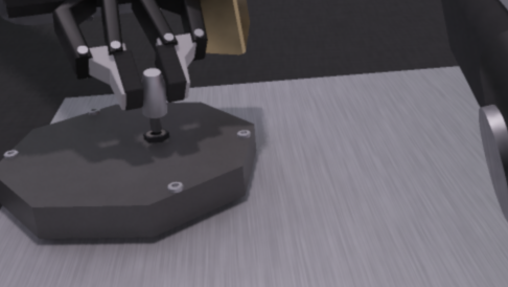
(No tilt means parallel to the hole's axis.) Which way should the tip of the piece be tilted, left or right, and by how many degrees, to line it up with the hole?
Right, 2.8 degrees

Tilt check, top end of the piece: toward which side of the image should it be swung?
Left

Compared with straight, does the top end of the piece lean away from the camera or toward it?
toward

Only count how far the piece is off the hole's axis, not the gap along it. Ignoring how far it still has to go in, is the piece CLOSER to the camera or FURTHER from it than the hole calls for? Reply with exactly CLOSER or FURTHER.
CLOSER
